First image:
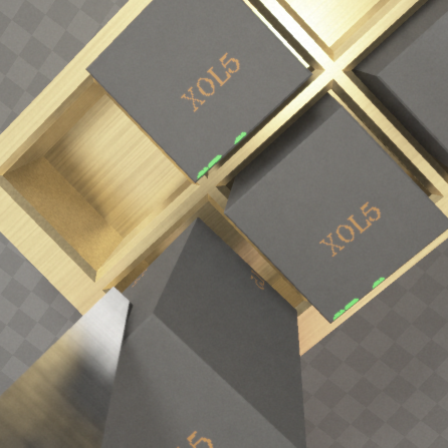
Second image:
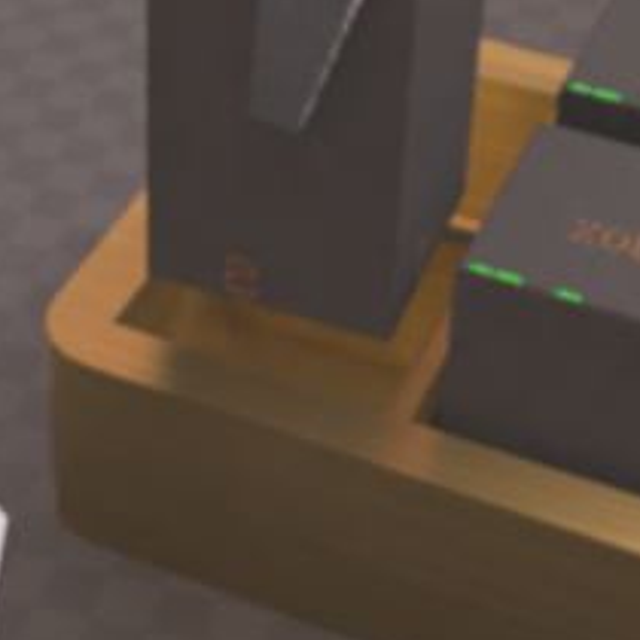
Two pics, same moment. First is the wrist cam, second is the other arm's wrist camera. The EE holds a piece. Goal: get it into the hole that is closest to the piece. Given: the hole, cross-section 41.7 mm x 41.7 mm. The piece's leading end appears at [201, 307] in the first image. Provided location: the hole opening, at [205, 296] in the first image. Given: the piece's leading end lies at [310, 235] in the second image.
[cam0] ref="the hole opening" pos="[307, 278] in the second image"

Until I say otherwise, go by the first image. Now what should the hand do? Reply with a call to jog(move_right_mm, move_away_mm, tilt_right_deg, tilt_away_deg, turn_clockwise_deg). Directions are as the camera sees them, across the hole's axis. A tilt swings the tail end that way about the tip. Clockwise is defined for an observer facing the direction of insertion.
jog(0.4, 0.3, 0, 0, 3)
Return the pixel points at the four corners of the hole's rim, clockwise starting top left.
[110, 290], [207, 202], [304, 303], [204, 385]
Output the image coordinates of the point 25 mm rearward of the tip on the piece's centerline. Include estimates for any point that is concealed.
[188, 350]
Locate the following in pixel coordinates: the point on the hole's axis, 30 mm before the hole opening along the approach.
[191, 345]
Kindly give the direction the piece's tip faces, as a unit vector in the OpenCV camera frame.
[0.11, -0.17, 0.98]
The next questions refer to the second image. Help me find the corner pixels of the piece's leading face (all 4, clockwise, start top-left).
[244, 141], [461, 196], [386, 343], [151, 276]
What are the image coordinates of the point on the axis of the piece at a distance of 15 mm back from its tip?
[314, 158]
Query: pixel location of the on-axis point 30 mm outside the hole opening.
[315, 124]
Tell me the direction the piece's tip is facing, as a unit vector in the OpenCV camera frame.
[-0.03, 0.85, 0.53]
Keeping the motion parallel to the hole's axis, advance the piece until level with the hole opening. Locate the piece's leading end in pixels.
[308, 276]
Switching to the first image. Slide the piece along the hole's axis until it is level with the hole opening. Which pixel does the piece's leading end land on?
[204, 295]
